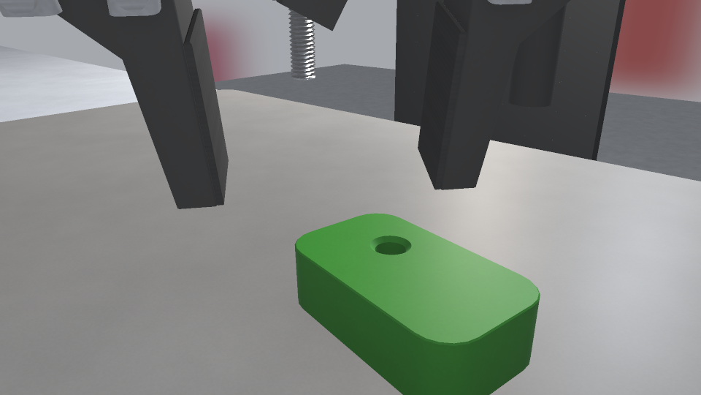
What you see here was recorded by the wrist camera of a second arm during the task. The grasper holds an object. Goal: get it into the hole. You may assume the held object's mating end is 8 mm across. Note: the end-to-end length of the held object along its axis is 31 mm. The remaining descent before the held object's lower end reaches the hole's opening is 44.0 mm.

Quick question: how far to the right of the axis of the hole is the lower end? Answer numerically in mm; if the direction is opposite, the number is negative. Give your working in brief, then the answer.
Lower end at (303, 77), hole at (390, 244)
Gap along the axis ≈ 44.0 mm
Pushed straight in, it lands at (309, 205)
Its miss has a component of 79.9 px to the left
Scale that way ≈ 3.1 px/mm
Offset = 79.9 / 3.1 = 25.8 mm
Answer: -25.8

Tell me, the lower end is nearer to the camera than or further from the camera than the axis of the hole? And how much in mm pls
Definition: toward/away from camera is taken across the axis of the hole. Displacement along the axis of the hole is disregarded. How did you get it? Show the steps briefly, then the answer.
Lower end at (303, 77), hole at (390, 244)
Gap along the axis ≈ 44.0 mm
Pushed straight in, it lands at (309, 205)
Its miss has a component of 40.3 px further from the camera
Scale that way ≈ 1.31 px/mm
Offset = 40.3 / 1.31 = 30.8 mm
Answer: further, 30.8 mm

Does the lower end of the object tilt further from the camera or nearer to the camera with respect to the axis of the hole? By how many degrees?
further, 5°

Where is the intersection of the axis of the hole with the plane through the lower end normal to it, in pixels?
(393, 93)

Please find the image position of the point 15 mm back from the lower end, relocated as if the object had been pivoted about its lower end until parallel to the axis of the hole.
(301, 27)
